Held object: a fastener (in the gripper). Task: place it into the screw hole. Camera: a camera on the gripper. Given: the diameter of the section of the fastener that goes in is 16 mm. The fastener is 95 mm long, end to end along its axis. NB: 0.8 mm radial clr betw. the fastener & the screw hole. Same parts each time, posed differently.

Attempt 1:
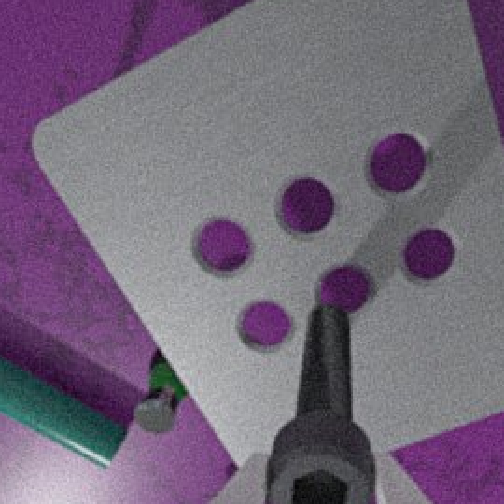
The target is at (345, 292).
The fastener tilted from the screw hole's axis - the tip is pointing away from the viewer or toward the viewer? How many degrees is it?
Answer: 0°
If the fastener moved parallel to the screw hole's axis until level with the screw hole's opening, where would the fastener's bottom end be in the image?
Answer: (328, 322)

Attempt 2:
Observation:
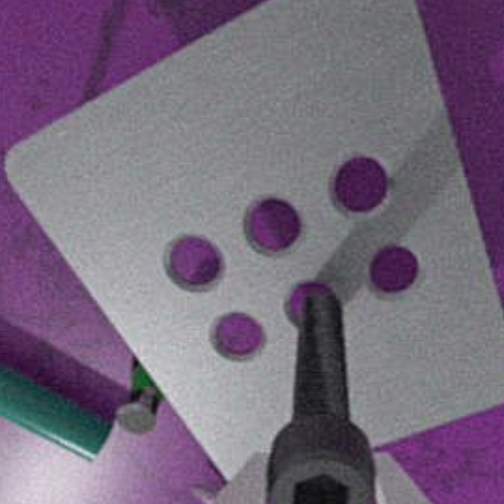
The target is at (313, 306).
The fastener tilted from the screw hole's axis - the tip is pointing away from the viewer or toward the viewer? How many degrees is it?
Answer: 0°
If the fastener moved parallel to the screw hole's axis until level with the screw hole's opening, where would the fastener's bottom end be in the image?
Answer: (321, 304)

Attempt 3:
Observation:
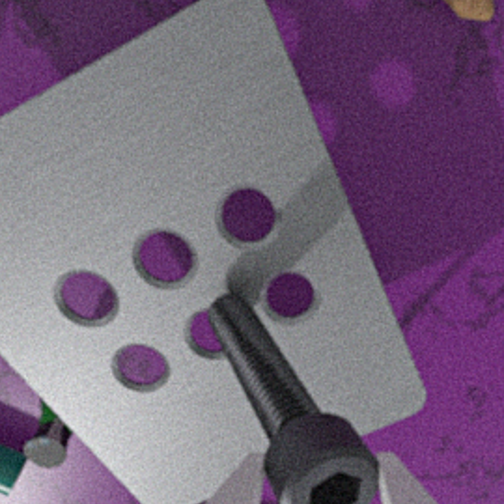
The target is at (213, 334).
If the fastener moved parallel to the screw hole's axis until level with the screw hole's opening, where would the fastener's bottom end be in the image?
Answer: (229, 305)

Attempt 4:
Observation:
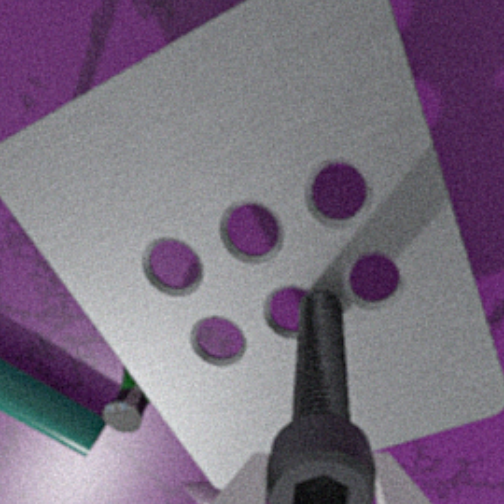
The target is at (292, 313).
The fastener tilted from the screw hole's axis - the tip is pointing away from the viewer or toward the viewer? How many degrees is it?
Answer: away, 1°
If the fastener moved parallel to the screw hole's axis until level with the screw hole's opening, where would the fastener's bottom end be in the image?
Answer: (321, 308)

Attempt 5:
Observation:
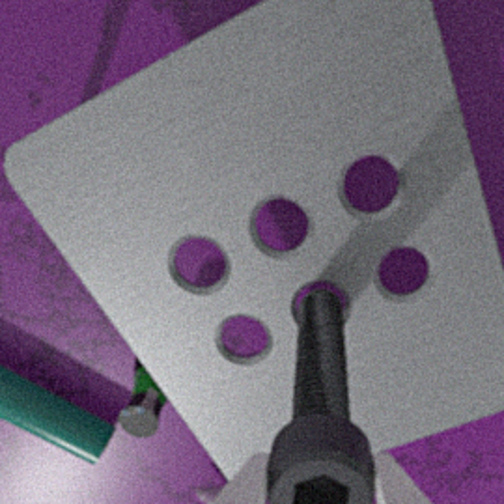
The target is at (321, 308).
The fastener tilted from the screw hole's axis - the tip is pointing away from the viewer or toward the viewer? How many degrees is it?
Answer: 0°
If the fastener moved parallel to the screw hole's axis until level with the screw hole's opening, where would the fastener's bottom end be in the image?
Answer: (321, 308)

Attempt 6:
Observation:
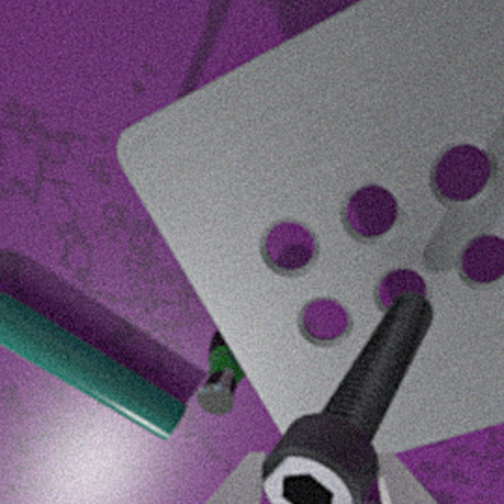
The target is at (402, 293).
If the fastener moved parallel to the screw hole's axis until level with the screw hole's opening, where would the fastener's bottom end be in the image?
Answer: (410, 294)
